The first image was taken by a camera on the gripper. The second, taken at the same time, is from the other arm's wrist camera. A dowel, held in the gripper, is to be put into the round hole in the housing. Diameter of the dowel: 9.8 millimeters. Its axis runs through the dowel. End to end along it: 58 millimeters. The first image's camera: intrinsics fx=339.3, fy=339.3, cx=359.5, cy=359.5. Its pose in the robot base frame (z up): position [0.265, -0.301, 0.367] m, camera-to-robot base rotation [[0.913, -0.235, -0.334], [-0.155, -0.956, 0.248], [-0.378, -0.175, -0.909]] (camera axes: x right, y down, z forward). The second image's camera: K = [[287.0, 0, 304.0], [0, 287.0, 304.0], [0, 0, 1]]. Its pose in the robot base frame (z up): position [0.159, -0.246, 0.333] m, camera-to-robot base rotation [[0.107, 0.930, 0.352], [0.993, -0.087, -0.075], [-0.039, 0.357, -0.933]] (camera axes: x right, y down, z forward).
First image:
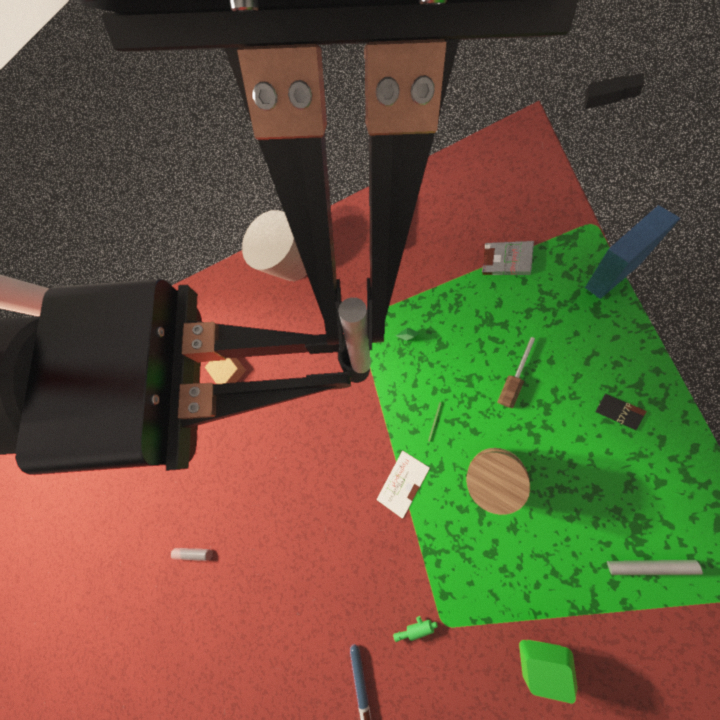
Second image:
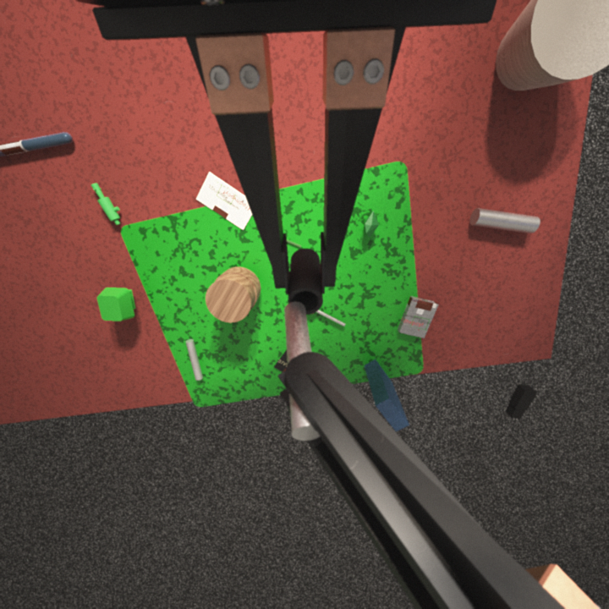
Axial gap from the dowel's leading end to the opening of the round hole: 0.6 mm
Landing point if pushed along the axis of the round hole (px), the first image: [361, 364]

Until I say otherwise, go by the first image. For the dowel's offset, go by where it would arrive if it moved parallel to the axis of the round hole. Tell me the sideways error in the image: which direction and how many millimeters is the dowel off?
Right, 4.3 mm

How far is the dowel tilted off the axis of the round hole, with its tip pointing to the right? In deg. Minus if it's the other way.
0
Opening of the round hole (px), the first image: [352, 355]

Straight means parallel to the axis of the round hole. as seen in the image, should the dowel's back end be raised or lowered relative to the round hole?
it should be lowered.

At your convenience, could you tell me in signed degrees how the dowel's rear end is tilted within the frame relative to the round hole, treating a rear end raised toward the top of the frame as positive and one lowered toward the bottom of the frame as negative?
+5°
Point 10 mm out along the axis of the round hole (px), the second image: [305, 317]
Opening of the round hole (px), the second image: [305, 302]
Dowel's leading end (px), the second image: [294, 309]
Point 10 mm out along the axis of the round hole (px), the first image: [351, 350]
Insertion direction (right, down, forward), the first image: [0.05, 0.24, 0.97]
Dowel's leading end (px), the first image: [361, 363]
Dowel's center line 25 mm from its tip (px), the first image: [358, 345]

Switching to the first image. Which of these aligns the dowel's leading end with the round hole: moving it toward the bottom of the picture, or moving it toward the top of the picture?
Up

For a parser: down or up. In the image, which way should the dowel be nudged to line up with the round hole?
up
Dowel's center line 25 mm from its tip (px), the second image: [299, 351]
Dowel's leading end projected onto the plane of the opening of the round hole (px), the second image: [294, 308]
